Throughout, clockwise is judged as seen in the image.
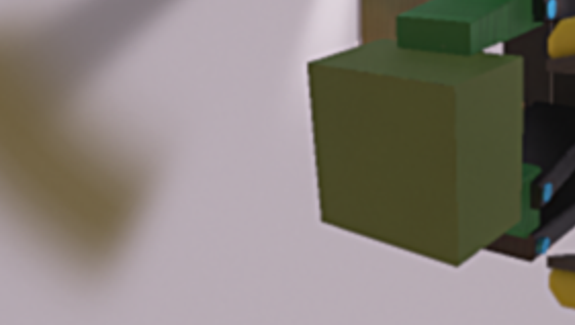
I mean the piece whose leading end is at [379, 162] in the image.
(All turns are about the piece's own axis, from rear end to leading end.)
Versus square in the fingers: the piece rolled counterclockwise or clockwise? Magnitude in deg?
0.0°
